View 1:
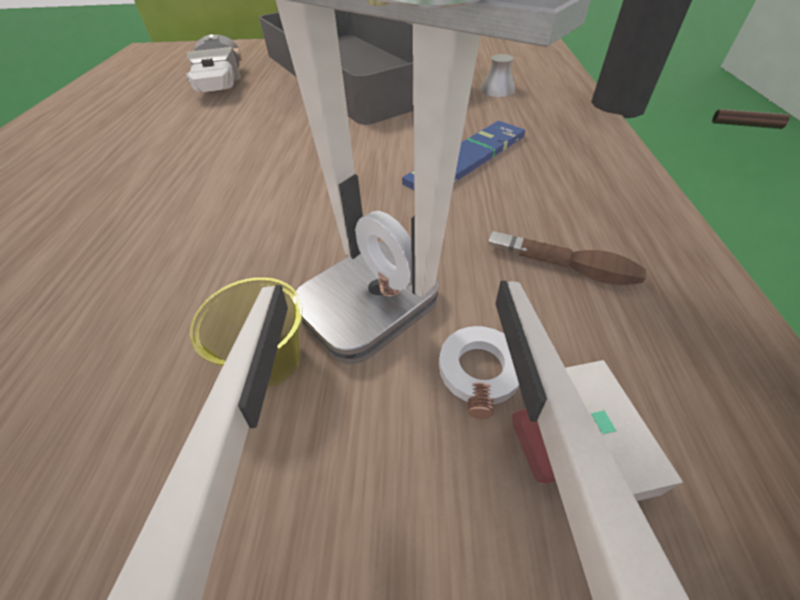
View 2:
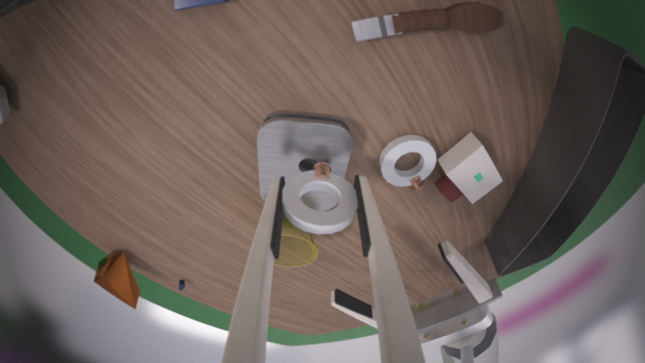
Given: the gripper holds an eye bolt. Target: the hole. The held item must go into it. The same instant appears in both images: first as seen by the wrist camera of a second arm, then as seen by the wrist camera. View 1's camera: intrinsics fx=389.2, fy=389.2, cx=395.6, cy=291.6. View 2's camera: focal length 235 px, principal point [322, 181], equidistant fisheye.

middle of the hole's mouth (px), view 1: [379, 287]
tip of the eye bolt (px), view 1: [390, 289]
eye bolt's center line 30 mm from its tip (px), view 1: [384, 237]
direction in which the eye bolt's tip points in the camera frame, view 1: [0.07, 0.70, 0.71]
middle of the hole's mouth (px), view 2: [308, 166]
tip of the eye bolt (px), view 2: [321, 169]
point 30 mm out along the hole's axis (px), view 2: [306, 209]
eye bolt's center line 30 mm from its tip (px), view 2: [319, 212]
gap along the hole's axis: 3 mm
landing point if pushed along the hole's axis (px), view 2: [321, 165]
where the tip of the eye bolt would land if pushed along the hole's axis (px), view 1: [391, 293]
